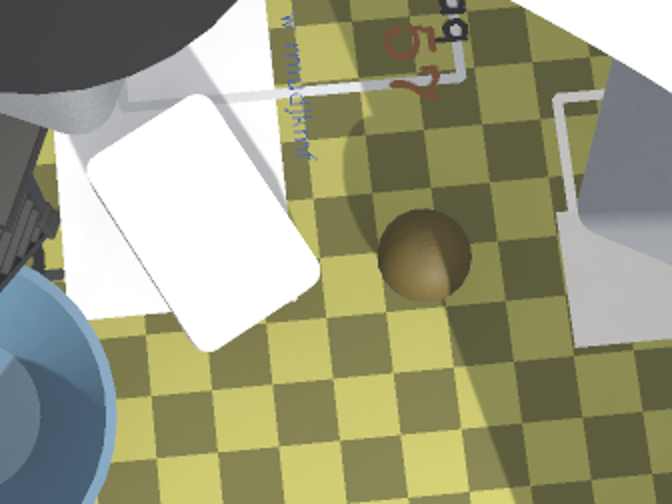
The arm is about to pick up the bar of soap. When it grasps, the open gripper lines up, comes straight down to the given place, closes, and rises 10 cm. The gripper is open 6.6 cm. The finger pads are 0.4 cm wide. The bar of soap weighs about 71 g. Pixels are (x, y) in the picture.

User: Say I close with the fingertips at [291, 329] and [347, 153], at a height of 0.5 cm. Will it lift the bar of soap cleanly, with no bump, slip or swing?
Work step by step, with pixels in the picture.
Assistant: Way in: clear.
The fingers overlap it by 1.7 cm from their tips.
They meet a corner or a slope.
That's too steep for friction to hold.
Answer: No.
